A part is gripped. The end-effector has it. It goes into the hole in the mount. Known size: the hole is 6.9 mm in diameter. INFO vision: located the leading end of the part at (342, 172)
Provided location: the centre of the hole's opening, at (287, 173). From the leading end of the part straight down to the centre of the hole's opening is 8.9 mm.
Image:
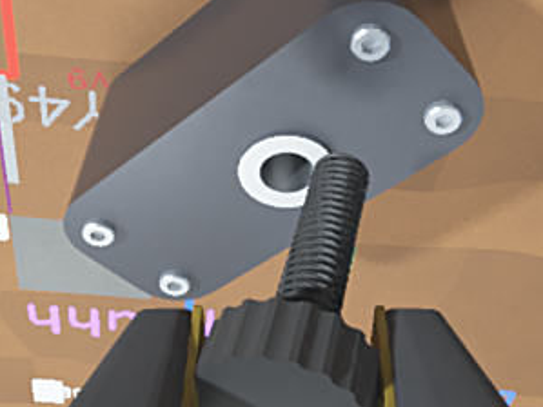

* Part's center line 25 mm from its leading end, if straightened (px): (360, 396)
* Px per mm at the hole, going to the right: 8.2
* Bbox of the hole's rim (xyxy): [258, 151, 315, 193]
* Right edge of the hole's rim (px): (315, 172)

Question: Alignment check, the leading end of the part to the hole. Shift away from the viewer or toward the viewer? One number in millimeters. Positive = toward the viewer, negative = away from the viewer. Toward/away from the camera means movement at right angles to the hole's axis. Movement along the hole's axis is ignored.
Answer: -8.2

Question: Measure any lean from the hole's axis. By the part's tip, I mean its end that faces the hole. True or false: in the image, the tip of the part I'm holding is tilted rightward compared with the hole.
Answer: True

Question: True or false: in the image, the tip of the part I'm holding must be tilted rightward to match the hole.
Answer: False
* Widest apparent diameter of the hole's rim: 56 px
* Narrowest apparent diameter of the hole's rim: 41 px
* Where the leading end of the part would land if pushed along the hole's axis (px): (337, 118)
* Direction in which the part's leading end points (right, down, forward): [0.23, -0.59, 0.77]

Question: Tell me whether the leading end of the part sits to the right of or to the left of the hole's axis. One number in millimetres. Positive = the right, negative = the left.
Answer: 6.2

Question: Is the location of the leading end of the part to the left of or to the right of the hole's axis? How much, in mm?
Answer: Right, 6.2 mm
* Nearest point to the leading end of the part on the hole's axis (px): (286, 228)
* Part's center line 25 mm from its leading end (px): (285, 390)
